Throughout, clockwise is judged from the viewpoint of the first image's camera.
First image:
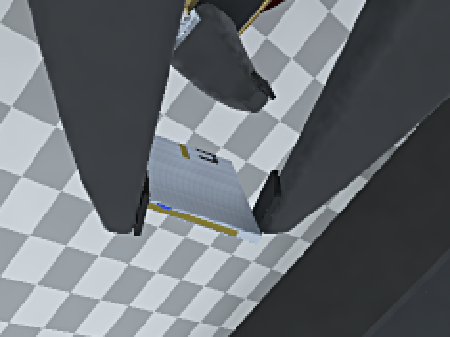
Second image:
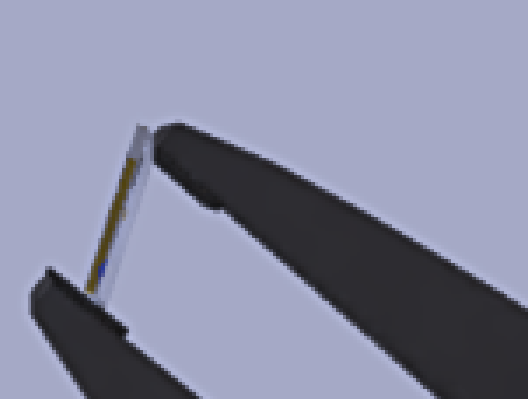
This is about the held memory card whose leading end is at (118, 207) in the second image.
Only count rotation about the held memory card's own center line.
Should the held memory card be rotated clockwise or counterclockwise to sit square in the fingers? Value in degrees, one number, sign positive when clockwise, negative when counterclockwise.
-19.9

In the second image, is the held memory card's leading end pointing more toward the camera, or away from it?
Toward
